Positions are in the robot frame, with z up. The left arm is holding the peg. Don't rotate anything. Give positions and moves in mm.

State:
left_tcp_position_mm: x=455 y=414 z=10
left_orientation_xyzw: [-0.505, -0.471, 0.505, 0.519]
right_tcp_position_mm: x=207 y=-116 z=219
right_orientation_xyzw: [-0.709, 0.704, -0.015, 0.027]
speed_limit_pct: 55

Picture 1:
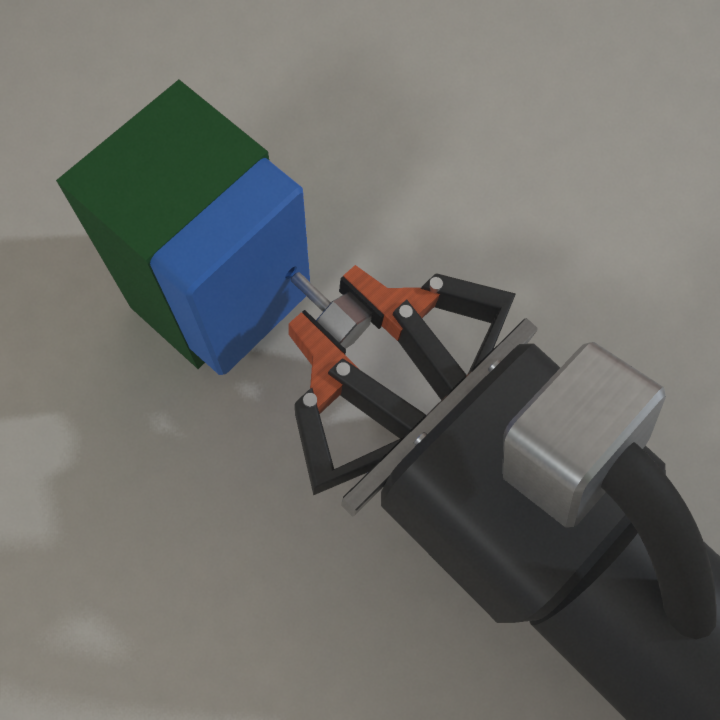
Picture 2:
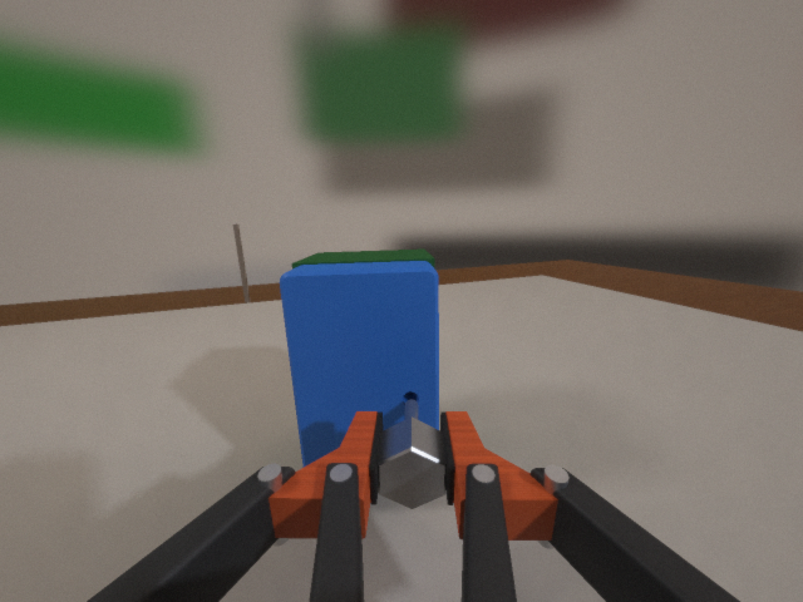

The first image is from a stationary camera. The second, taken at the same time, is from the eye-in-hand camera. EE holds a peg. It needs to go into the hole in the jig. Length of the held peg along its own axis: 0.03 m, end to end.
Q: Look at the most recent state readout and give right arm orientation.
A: [-0.709, 0.704, -0.015, 0.027]
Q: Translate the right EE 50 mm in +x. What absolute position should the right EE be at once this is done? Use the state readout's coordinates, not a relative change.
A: x=257 y=-116 z=219
